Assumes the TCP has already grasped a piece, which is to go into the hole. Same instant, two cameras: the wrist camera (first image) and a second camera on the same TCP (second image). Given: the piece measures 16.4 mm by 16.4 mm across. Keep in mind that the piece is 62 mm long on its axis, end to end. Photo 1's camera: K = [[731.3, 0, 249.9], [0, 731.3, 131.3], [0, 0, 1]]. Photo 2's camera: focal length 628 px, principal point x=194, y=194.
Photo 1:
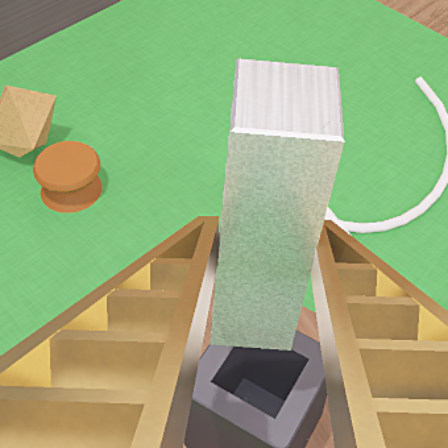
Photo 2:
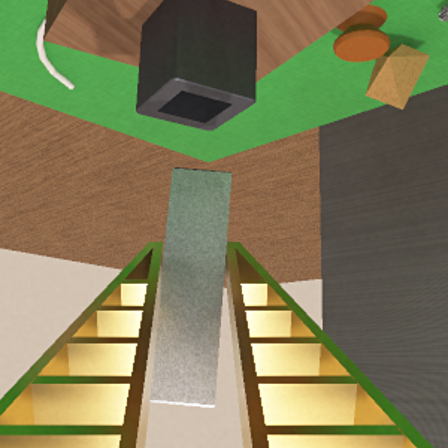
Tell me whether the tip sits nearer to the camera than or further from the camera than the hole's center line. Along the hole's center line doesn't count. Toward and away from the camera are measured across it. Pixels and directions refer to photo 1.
Further
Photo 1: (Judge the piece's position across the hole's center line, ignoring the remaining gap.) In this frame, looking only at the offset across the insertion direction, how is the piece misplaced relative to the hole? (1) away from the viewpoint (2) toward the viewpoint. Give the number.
1
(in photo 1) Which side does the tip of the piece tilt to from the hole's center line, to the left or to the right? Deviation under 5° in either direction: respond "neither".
neither
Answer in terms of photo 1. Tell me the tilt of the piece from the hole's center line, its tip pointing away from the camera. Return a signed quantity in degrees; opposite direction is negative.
0
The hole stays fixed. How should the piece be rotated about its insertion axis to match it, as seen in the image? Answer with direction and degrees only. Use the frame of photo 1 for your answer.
clockwise 28 degrees
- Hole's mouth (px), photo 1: x=260, y=370
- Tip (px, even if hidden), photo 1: x=251, y=313
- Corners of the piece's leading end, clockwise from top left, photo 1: x=217, y=279, x=287, y=284, x=288, y=349, x=212, y=343
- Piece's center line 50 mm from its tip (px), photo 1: x=278, y=150
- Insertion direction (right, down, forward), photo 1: [-0.04, 0.71, 0.70]
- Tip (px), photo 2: x=201, y=178
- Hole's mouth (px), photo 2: x=194, y=107
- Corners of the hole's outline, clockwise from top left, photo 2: x=156, y=111, x=181, y=90, x=233, y=104, x=205, y=123
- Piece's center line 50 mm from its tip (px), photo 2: x=186, y=356
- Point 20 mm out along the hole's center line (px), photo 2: x=191, y=171
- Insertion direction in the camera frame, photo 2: [0.04, -0.96, 0.29]
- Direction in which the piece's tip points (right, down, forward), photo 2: [0.09, -0.95, 0.29]
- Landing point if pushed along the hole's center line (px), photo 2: x=204, y=110
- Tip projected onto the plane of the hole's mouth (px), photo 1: x=247, y=362
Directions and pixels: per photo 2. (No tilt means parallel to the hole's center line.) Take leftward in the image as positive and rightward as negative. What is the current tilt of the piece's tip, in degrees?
-3°
